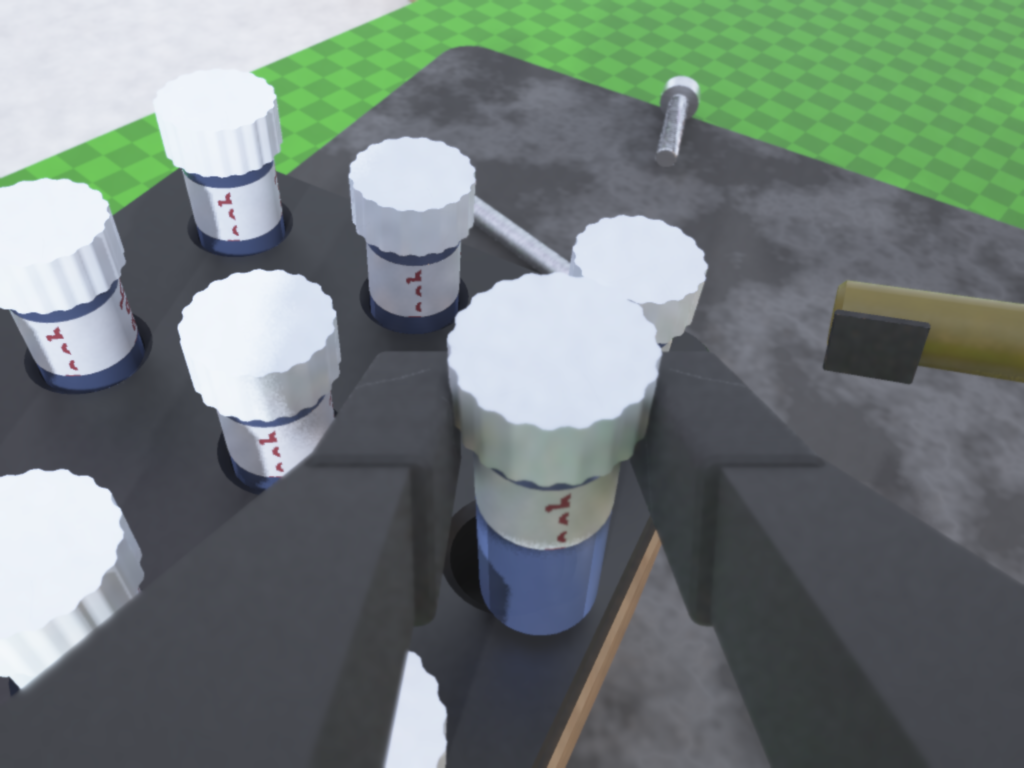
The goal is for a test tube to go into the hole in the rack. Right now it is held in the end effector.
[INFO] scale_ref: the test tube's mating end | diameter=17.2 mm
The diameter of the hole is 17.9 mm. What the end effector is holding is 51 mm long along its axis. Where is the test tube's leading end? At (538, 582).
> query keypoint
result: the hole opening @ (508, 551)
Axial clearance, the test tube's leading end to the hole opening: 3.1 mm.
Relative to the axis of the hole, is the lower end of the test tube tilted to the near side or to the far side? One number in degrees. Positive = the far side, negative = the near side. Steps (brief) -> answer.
If it were straight, the test tube would be seen about 29° from end-on
It's seen about 27° from end-on
Its tail end leans 29 - 27 = 2° to the near side, so its lower end points to the far side
=> 2
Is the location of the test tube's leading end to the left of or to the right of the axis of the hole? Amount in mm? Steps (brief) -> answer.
Lower end at (538, 582), hole at (508, 551)
Gap along the axis ≈ 3.1 mm
Pushed straight in, it lands at (536, 592)
Its miss has a component of 35.0 px right
Scale that way ≈ 6.63 px/mm
Offset = 35.0 / 6.63 = 5.3 mm
=> right, 5.3 mm
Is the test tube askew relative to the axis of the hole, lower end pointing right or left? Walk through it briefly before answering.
Lower end at (538, 582)
50 mm back along its center line: (553, 350)
If it were straight, that would be at (587, 344)
The difference has a component of 32.8 px left
At about 9.86 px/mm, that's 32.8 / 9.86 = 3.3 mm
Its tail end leans asin(3.3 / 50) = 4° that way, so its lower end points right
=> right
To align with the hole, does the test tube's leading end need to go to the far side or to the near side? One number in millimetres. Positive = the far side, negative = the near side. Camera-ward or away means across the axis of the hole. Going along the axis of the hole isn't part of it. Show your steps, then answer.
Lower end at (538, 582), hole at (508, 551)
Gap along the axis ≈ 3.1 mm
Pushed straight in, it lands at (536, 592)
Its miss has a component of 34.5 px to the near side
Scale that way ≈ 5.9 px/mm
Offset = 34.5 / 5.9 = 5.8 mm
=> 5.8
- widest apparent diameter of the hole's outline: 116 px
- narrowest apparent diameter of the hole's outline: 101 px
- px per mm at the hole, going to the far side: 5.7
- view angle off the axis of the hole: 30 degrees
